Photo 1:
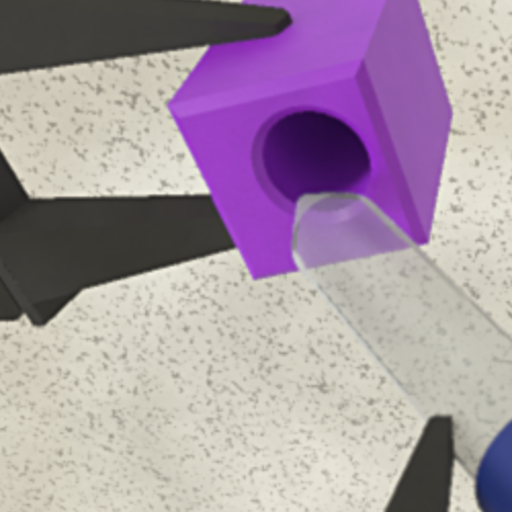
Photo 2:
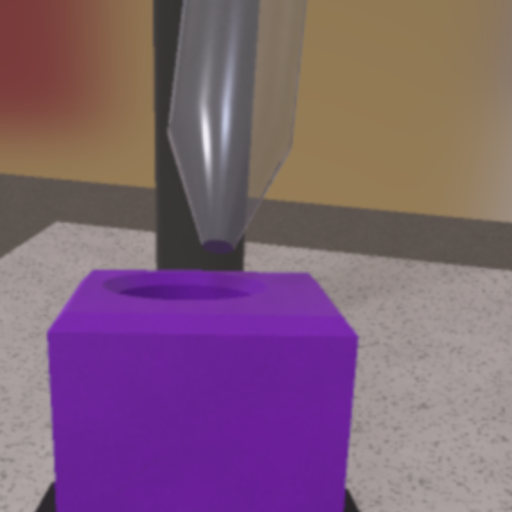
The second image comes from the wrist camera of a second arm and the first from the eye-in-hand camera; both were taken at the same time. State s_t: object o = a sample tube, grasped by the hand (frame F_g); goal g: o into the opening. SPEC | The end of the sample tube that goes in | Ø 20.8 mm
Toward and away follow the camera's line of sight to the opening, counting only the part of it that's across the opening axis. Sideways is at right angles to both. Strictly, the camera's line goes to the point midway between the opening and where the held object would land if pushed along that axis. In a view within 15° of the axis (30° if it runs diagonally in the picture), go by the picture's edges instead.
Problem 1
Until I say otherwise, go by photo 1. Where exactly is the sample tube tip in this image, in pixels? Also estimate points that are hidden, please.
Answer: (308, 205)

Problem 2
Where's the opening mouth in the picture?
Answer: (315, 167)

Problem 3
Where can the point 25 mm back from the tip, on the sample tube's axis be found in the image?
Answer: (352, 253)

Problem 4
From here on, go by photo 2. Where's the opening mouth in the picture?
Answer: (184, 284)

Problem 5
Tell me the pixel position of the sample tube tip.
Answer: (218, 246)

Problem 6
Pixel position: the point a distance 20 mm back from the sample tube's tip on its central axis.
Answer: (230, 132)

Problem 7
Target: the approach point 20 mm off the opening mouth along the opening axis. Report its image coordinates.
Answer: (185, 157)

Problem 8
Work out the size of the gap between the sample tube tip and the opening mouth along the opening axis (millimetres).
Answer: 6.7

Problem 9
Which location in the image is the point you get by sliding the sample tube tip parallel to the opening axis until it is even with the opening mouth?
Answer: (217, 288)

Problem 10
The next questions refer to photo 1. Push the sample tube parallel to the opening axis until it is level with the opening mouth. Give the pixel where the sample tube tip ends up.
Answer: (313, 191)

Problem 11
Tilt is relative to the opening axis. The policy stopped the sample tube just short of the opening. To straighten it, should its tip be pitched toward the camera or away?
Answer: Its tip should be pitched toward the camera.

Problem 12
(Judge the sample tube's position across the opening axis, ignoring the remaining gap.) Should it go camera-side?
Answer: Yes.

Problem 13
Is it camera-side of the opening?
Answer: No.

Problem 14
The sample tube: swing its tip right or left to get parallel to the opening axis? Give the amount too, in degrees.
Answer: 27° right

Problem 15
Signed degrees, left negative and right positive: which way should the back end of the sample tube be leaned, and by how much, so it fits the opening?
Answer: -27°

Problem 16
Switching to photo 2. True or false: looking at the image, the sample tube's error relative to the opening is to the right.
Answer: True

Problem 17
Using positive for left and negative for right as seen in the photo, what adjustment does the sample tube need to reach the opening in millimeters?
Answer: +5.5 mm
